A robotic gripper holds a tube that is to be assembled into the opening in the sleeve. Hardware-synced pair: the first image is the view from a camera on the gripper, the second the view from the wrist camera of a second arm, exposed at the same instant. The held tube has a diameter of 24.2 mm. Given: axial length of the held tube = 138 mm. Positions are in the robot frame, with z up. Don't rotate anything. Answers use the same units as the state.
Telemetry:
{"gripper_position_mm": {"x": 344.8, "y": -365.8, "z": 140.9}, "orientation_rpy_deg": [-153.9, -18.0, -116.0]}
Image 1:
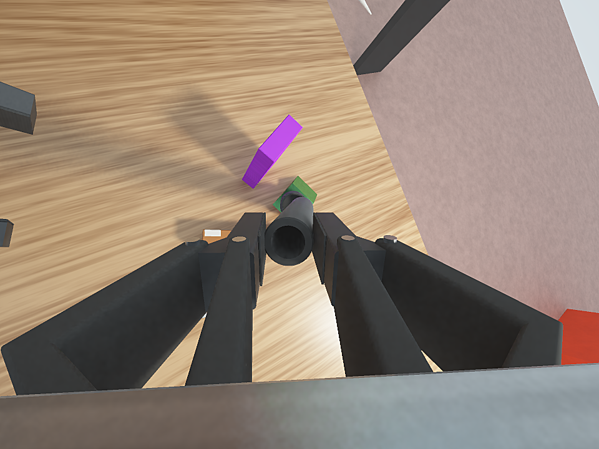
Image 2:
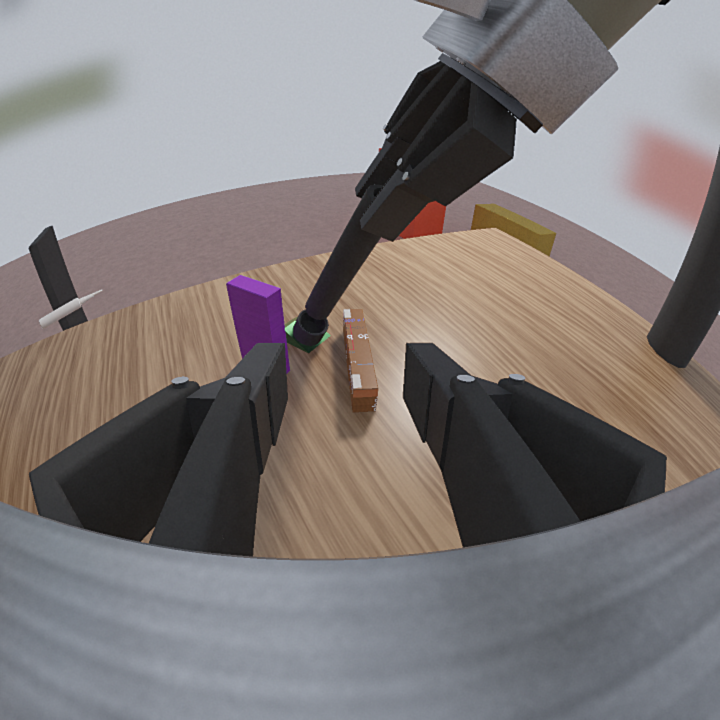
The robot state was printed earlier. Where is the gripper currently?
{"x": 344.8, "y": -365.8, "z": 140.9}
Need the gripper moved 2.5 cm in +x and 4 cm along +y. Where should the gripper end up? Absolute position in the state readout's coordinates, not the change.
{"x": 369.8, "y": -325.8, "z": 140.9}
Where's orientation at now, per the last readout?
[-153.9, -18.0, -116.0]
